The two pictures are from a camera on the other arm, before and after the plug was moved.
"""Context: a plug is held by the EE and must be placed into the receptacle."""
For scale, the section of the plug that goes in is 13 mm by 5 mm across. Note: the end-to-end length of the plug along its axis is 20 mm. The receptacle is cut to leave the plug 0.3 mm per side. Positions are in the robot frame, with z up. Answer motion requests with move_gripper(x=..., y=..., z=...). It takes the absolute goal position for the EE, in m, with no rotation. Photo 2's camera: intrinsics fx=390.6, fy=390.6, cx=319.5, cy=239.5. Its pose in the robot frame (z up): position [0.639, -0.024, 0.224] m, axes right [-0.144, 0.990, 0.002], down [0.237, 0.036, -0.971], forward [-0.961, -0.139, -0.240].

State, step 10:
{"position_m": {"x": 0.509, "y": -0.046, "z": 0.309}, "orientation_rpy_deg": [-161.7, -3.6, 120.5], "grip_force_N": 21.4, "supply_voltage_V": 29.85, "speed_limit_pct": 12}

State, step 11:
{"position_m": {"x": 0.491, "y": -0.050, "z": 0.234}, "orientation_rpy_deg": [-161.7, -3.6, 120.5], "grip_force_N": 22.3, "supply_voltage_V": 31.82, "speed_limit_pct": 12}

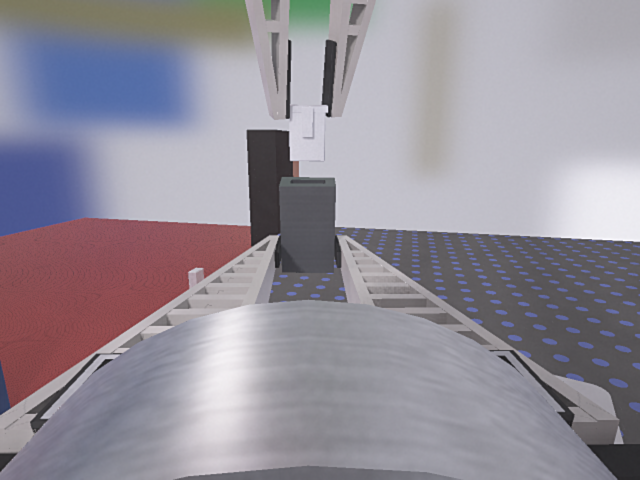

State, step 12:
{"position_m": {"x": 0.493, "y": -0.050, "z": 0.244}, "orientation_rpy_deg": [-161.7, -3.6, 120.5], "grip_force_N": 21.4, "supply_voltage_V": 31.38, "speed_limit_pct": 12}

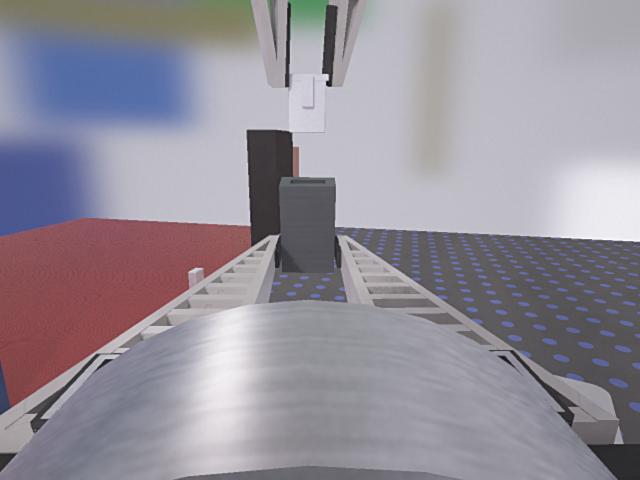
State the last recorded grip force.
21.4 N
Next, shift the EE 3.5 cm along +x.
move_gripper(x=0.528, y=-0.050, z=0.244)
